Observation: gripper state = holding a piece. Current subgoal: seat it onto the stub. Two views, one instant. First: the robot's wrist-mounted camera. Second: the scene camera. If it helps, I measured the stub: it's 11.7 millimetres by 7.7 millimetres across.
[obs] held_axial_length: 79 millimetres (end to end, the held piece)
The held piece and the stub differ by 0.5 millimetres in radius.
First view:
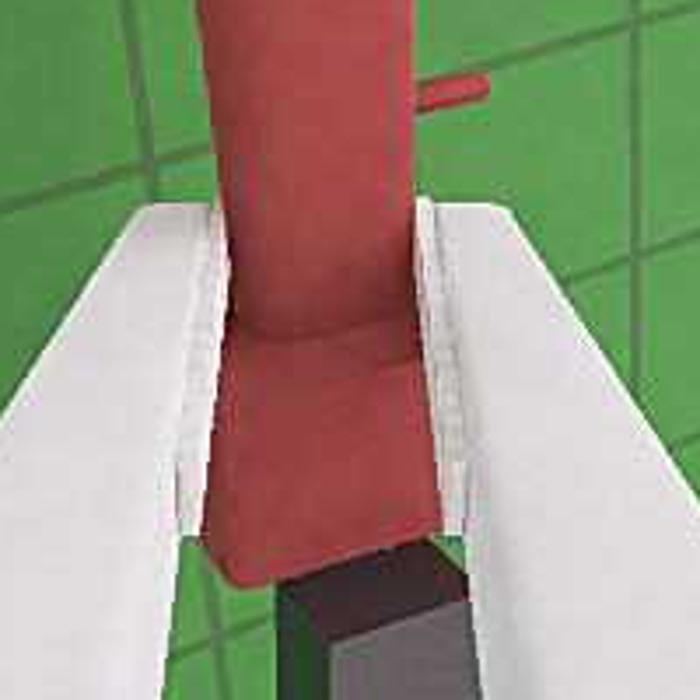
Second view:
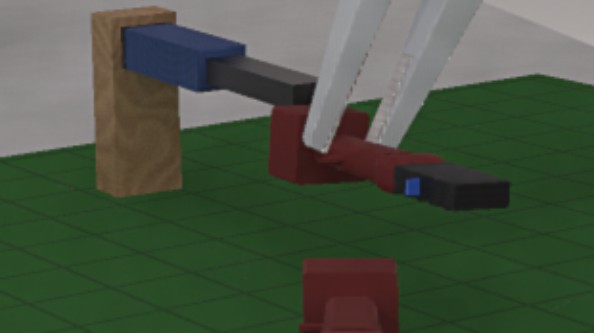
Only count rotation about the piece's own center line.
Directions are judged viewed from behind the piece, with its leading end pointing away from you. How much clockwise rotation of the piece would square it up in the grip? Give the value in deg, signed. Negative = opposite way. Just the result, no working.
23.3

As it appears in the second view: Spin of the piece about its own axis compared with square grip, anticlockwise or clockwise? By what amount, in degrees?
anticlockwise, 23.3°
